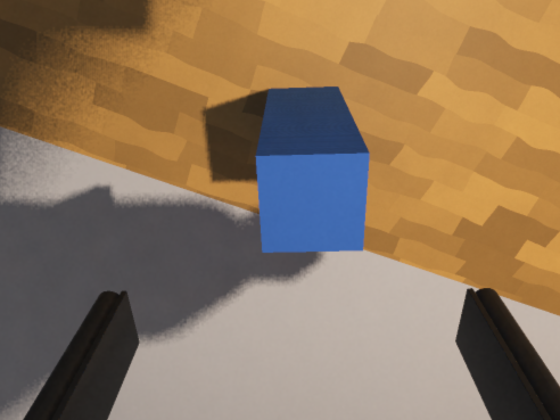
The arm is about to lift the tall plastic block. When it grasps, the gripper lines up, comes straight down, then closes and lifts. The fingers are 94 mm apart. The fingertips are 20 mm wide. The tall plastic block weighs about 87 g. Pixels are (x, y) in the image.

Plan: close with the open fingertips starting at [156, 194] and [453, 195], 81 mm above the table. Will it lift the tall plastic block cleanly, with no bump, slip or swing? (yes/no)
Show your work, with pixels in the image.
Way in: clear.
The fingers overlap it by 5 mm from their tips.
Width at the pads: 32 mm
Once gripped, the pads press on it head-on.
Weight: about 87 g
Center of mass: [307, 154], 1 mm horizontally from the middle of where it's gripped
The pads can hold that.
Answer: yes
